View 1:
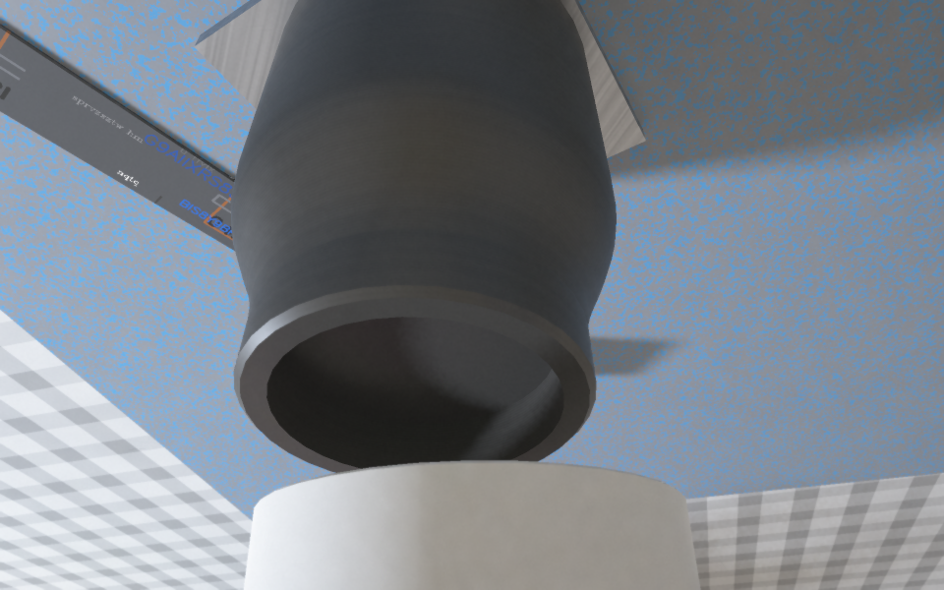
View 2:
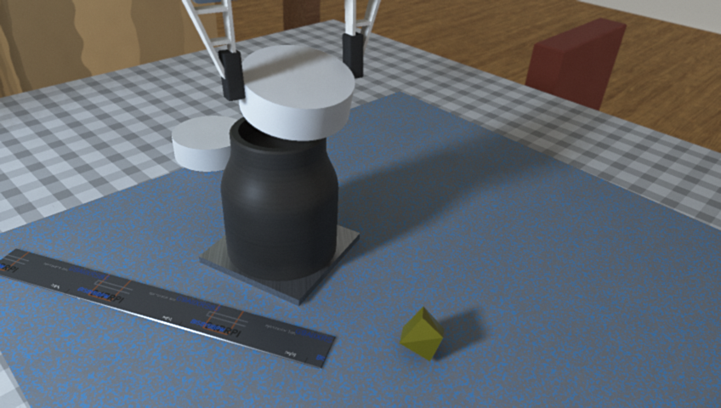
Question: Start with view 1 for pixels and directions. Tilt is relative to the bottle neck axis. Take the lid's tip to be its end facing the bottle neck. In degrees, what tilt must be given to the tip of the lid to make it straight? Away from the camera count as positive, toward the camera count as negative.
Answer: +12°

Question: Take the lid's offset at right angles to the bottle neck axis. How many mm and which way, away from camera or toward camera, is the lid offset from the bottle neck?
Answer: 5 mm away from the camera.

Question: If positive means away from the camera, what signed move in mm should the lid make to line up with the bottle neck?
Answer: -5 mm

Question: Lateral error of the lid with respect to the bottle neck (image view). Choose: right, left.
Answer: Right

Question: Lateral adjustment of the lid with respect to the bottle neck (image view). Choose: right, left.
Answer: Left
